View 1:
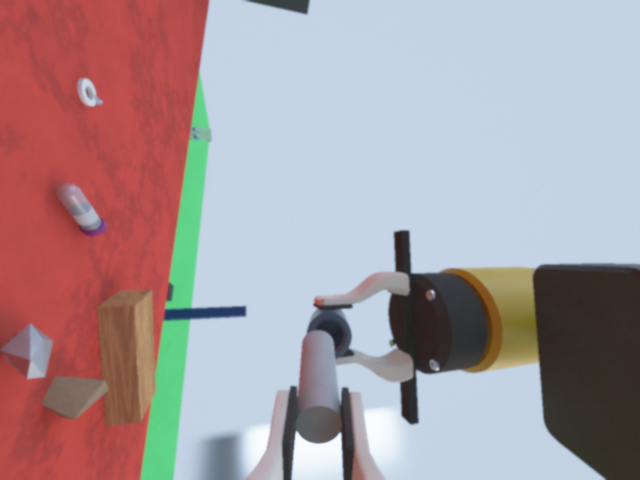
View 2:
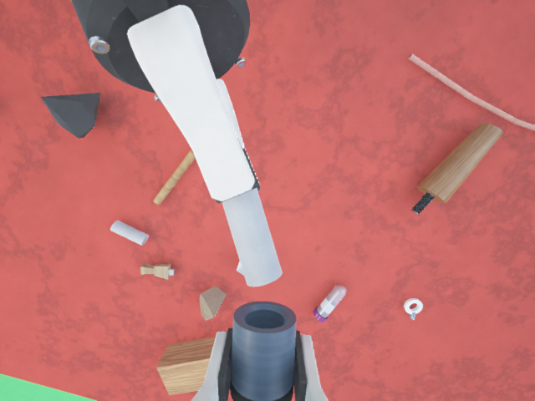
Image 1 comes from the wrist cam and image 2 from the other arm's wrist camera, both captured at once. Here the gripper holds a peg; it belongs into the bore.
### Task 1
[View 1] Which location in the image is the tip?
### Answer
[317, 344]
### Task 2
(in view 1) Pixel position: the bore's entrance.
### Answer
[328, 336]
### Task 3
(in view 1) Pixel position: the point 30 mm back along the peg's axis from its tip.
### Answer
[318, 402]
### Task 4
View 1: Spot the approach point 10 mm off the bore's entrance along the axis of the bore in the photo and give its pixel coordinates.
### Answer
[329, 341]
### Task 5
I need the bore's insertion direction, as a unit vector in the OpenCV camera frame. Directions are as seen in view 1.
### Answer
[0.03, 0.11, 0.99]
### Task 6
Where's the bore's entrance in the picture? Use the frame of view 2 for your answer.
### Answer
[265, 314]
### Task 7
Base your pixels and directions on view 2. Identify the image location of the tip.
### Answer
[264, 277]
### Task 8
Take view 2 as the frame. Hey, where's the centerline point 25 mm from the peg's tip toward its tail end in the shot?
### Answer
[244, 211]
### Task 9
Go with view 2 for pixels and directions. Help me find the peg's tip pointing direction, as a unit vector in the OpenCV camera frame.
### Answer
[0.29, 0.96, 0.02]
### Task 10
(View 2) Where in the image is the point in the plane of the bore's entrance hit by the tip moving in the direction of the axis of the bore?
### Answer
[263, 307]
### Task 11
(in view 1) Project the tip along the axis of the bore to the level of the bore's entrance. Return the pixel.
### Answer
[318, 337]
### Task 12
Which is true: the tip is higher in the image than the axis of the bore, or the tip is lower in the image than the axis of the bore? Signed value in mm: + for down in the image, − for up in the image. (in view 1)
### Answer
0.8
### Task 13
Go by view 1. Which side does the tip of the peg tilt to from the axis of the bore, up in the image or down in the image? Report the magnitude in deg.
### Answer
up, 19.2°
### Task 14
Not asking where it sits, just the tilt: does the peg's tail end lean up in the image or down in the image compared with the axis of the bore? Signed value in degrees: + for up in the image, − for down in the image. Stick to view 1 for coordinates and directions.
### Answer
-19.2
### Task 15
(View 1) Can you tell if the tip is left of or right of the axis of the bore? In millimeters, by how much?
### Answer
left, 4.9 mm
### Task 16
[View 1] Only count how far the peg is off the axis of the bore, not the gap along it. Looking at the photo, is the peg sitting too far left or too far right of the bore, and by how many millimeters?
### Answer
Too far left, 4.9 mm
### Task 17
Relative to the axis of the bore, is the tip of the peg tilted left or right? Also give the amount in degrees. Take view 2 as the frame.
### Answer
right, 19.3°
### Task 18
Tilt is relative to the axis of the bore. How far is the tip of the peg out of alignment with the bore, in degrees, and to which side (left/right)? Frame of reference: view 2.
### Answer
19.3 degrees, right
